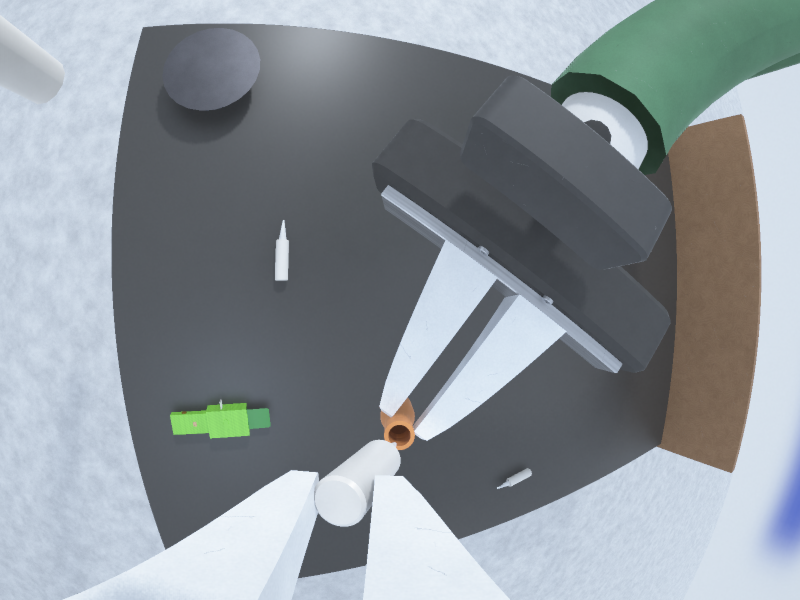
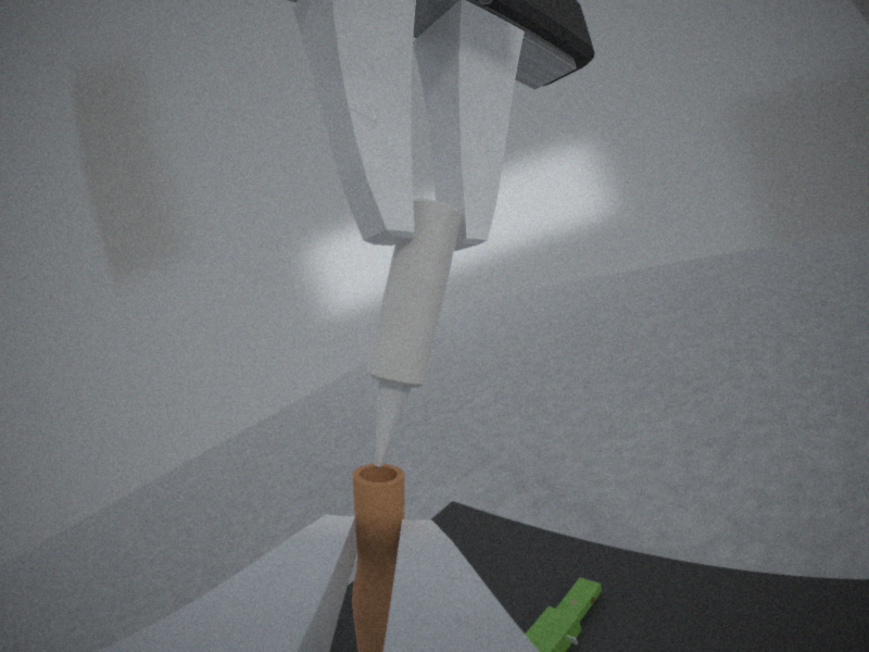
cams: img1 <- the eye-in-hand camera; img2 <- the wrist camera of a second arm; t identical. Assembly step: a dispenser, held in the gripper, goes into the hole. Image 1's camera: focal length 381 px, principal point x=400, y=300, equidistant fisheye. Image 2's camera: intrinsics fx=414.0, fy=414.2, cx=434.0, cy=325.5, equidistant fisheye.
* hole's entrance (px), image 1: x=399, y=435
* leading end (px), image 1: x=394, y=444
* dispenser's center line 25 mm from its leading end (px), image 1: x=378, y=460
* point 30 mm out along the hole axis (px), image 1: x=401, y=456
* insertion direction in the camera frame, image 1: [-0.02, 0.12, 0.99]
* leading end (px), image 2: x=378, y=465
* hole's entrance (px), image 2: x=378, y=474
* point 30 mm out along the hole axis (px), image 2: x=377, y=350
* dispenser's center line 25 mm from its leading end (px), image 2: x=398, y=367
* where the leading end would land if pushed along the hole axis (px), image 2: x=378, y=466
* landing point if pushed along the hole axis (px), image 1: x=394, y=443
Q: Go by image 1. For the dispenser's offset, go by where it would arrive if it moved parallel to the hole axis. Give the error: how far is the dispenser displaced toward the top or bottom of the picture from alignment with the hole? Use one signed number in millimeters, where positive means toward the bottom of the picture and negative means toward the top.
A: +3.6 mm
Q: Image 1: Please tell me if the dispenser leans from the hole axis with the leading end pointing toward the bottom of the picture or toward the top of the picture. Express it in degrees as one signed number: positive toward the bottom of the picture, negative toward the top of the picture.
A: 1
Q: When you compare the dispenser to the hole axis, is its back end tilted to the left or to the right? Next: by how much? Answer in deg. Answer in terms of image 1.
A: left, 13°
